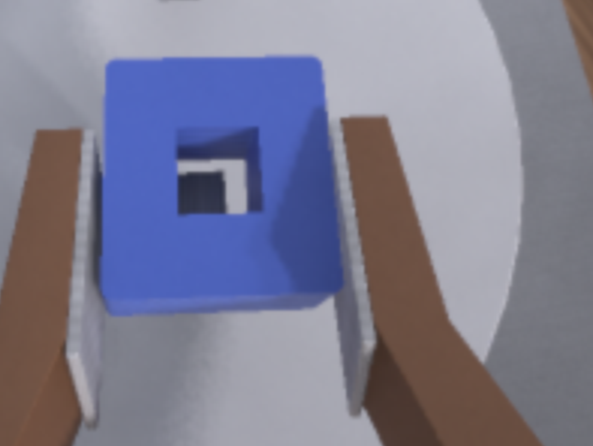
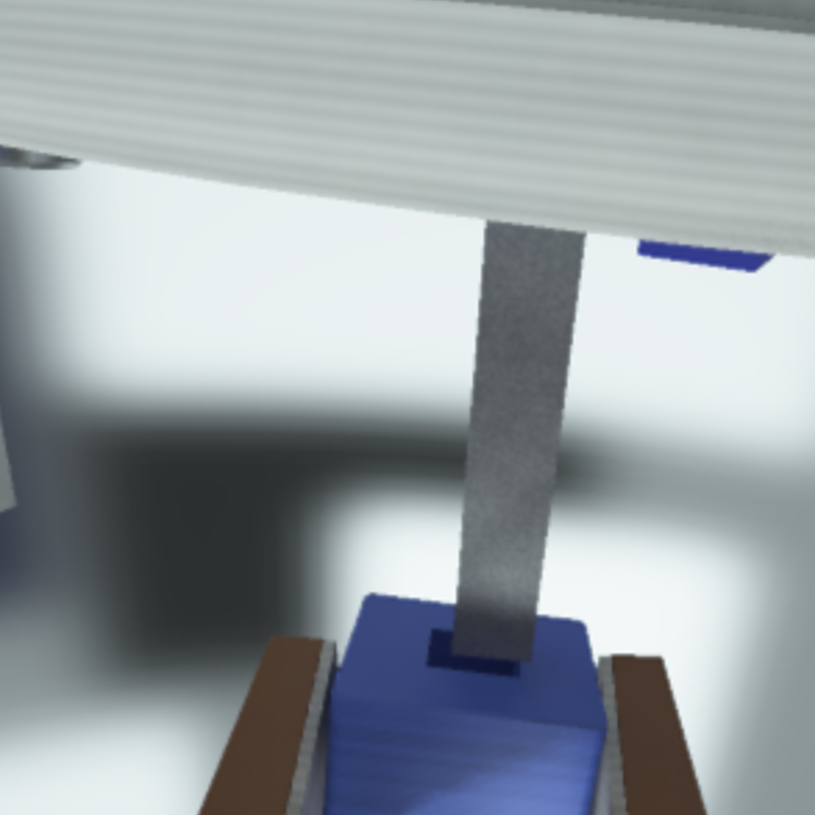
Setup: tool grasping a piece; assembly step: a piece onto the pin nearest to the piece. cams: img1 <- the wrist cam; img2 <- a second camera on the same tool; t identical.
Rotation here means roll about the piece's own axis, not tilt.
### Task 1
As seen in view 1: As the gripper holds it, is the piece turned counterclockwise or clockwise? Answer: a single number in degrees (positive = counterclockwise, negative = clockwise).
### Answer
0
